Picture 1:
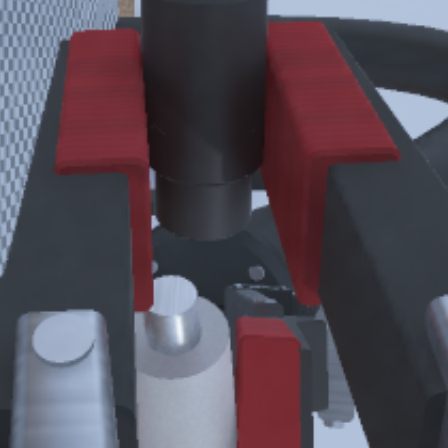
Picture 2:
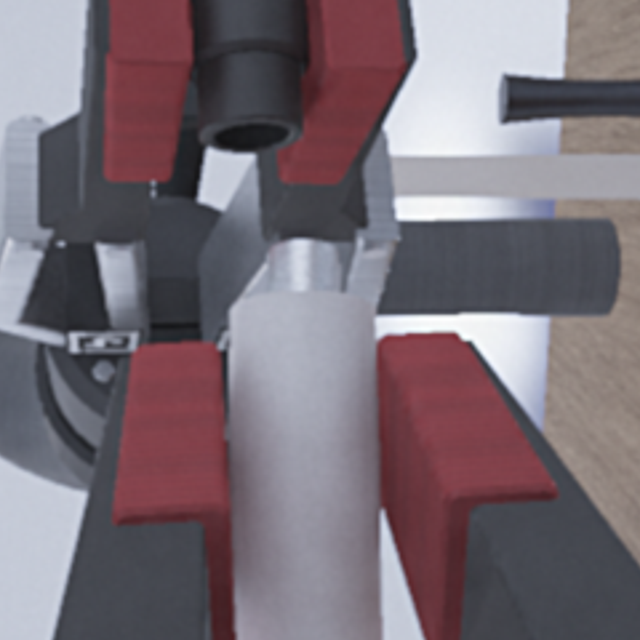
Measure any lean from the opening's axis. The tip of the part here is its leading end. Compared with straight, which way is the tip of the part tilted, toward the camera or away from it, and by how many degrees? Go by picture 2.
Away from the camera, 7°
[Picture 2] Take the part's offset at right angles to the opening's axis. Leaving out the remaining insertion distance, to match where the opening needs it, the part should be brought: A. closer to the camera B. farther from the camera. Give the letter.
B
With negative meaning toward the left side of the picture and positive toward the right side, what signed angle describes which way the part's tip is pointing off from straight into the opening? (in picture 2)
+4°
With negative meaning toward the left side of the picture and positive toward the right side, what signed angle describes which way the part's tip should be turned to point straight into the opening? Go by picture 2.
-4°
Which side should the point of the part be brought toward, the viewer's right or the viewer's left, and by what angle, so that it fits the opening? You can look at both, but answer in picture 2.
The viewer's left, 4°
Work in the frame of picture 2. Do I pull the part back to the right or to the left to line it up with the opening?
left
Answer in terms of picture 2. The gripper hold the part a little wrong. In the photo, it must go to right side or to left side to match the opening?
Left side
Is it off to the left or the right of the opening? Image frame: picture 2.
right
